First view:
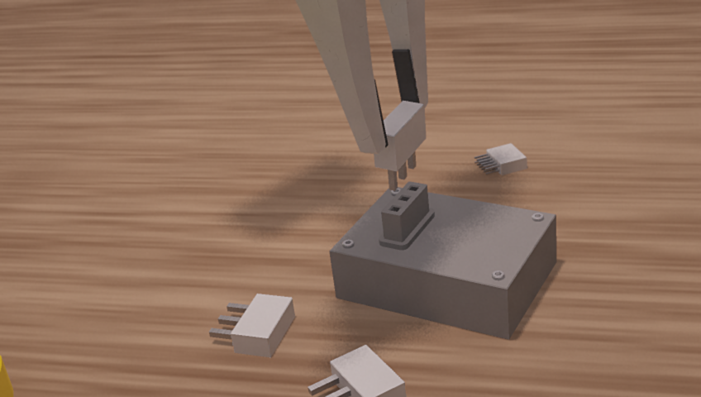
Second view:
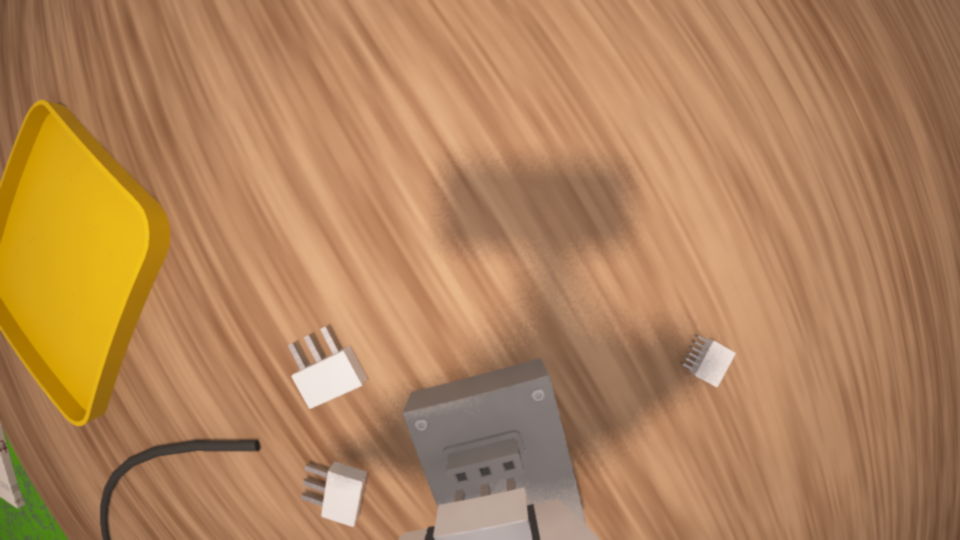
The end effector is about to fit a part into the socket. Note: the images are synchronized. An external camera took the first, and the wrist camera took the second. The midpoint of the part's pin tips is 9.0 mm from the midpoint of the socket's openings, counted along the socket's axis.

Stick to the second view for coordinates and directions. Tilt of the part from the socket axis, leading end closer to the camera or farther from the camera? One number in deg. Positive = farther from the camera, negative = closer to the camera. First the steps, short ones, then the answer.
If it were straight, the part would be seen about 32° from end-on
It's seen about 35° from end-on
Its back end leans 35 - 32 = 3° farther from the camera, so its leading end points closer to the camera
Answer: -3
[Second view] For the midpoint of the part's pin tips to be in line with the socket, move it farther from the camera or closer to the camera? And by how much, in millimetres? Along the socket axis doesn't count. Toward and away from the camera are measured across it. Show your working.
The second view: leading end at (485, 487), socket at (485, 472)
The first view: leading end at (402, 177), socket at (404, 197)
Let g be the gap along the axis, d the offset away from the second view's camera, and s the offset to the right in the second view
s ≈ 0.0 mm
In the second view it looks 4.7 mm out along the axis: 0.5 g + 0.87 d = 4.7
In the first view it looks 7.6 mm out along the axis: 0.86 g - 0.34 d + 0.37 s = 7.6
Solving: g = 8.9 mm, d = 0.3 mm
Answer: 0.3 mm closer
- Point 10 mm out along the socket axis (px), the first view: (402, 175)
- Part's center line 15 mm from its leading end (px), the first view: (400, 143)
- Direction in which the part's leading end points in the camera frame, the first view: [0.09, 0.83, 0.55]
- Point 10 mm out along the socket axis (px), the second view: (485, 488)
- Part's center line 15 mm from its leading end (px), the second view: (485, 516)
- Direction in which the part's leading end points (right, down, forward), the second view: [0.00, -0.13, 0.99]
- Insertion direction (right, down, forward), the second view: [-0.03, -0.07, 1.00]
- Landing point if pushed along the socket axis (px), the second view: (485, 473)
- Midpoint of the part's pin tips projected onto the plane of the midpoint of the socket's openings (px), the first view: (404, 198)
